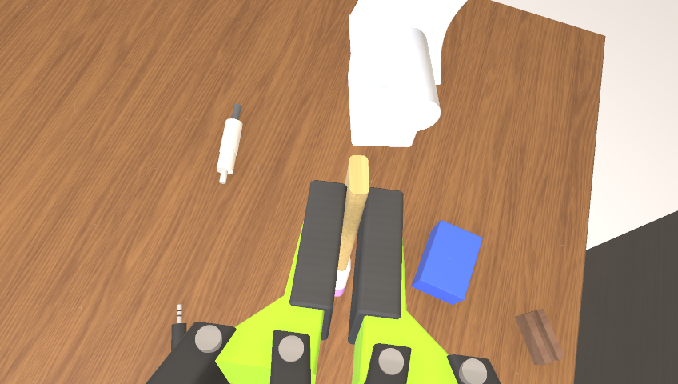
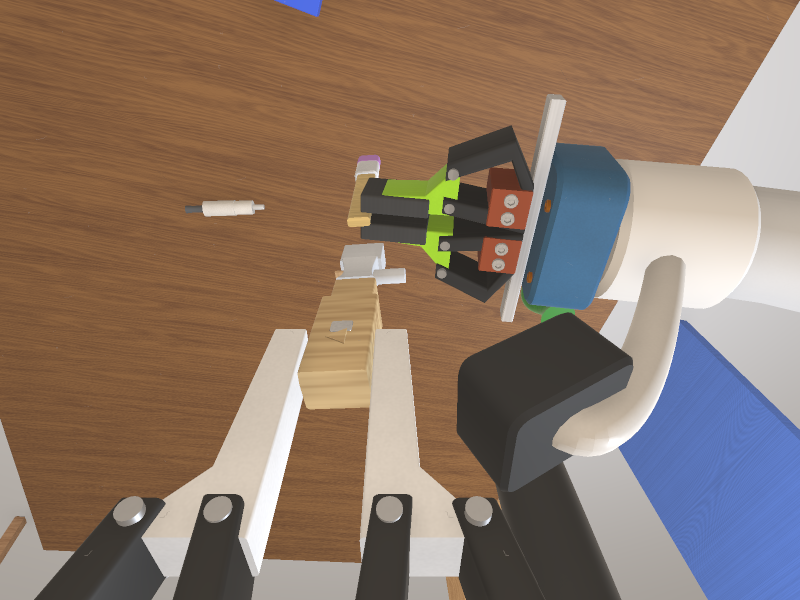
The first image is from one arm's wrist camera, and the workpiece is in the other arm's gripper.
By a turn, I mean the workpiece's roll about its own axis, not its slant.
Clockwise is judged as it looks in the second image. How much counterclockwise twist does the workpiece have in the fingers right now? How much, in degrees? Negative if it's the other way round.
5
